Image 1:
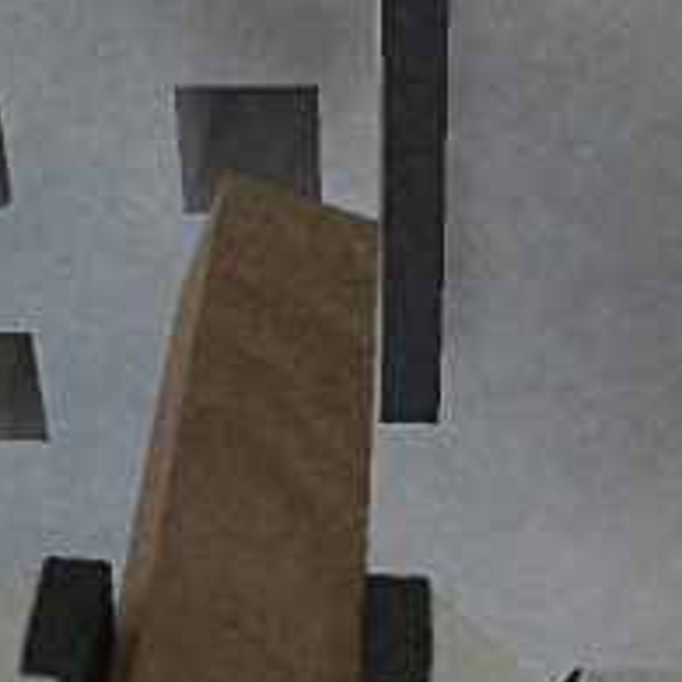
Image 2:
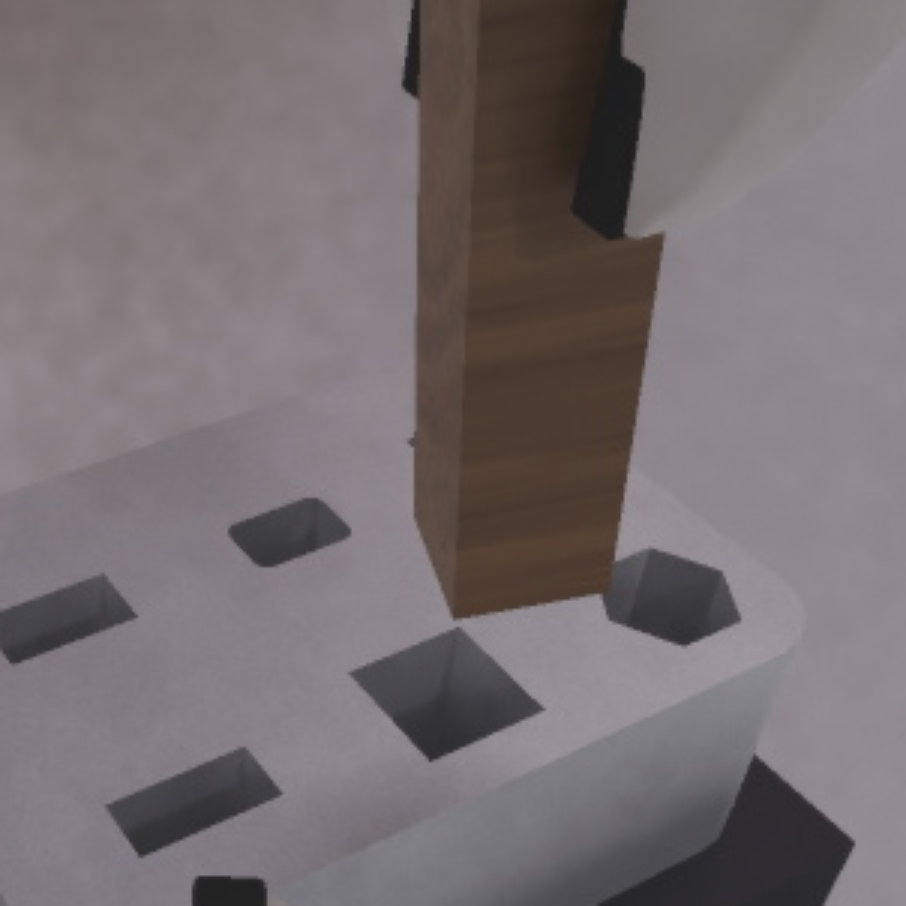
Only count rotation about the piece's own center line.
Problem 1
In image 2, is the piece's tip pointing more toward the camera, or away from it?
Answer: away
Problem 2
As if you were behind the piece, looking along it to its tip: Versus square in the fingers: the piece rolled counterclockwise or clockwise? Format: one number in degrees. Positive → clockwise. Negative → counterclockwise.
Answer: 18
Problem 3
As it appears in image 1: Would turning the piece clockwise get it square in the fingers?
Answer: no
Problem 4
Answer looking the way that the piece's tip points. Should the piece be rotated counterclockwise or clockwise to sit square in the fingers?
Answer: counterclockwise
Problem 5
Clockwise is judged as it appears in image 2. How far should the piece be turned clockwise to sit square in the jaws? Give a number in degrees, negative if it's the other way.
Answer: -18
